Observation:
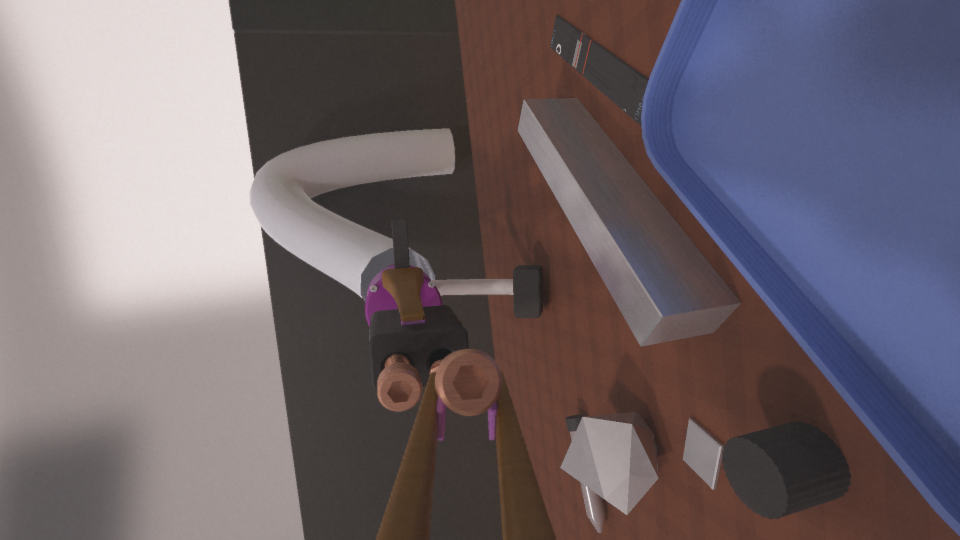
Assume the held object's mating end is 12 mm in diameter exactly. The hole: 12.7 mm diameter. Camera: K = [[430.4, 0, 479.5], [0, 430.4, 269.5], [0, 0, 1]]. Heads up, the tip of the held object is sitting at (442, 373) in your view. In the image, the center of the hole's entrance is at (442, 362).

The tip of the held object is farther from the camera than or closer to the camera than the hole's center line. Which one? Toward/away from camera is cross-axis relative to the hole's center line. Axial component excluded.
Closer
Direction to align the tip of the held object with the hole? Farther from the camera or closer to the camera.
Farther
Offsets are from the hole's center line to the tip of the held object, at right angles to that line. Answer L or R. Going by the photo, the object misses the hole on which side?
L
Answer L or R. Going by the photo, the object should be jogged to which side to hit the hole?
R
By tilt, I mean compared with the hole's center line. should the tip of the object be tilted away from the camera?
no
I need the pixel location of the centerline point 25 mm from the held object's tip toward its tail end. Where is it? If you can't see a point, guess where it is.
(450, 375)
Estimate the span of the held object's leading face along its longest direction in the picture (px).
27
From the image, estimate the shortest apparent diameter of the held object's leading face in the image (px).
26
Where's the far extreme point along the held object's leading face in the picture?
(448, 385)
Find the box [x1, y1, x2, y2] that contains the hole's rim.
[429, 349, 455, 374]
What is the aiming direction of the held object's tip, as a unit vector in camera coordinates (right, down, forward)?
[-0.20, 0.19, 0.96]
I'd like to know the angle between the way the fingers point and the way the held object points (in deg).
39
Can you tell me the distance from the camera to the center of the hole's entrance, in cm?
21.5 cm
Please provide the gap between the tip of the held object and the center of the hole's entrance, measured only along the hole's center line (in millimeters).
20.8
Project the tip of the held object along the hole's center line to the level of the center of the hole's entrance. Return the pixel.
(436, 356)
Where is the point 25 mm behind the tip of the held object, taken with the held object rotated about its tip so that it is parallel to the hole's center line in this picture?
(452, 398)
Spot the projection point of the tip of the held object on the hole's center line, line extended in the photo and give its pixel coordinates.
(449, 379)
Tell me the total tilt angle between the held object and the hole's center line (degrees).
20
